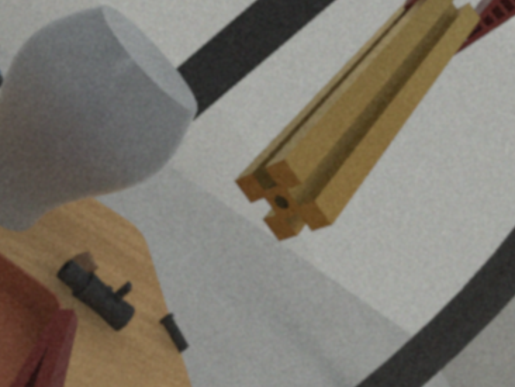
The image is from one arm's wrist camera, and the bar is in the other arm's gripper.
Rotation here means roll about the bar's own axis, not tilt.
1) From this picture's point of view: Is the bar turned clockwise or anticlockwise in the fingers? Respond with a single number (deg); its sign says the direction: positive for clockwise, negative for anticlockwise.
8
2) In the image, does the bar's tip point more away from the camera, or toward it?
toward
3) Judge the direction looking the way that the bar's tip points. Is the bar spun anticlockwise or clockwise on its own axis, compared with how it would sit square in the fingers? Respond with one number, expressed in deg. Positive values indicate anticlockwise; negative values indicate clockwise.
8
